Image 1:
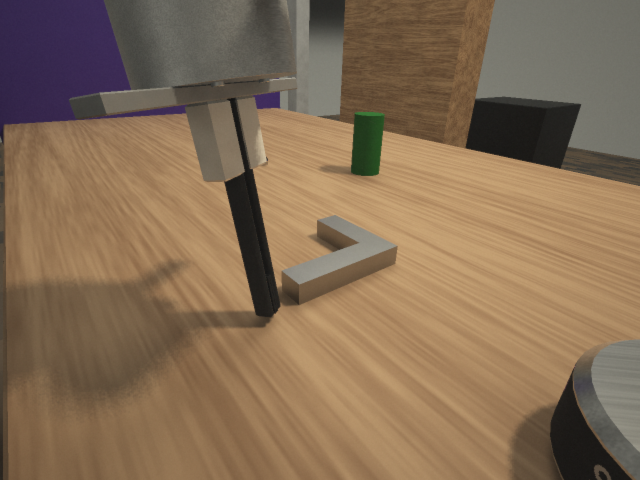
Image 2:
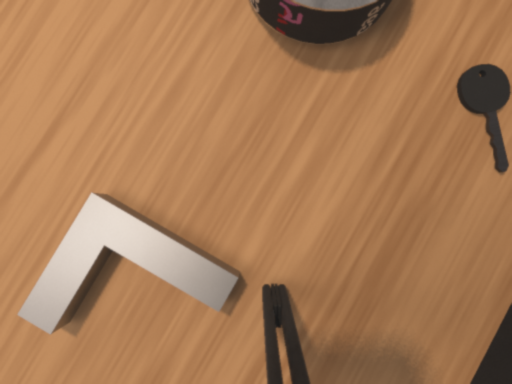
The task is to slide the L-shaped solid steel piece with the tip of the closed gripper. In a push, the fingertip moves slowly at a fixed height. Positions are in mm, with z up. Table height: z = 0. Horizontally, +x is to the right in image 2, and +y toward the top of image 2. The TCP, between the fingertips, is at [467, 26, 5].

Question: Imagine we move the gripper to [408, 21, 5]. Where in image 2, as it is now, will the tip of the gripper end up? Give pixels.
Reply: [158, 303]

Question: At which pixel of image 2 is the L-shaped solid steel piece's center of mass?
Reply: [126, 259]

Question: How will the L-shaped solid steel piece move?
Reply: It slides, and turns clockwise by about 20° (seen from above).
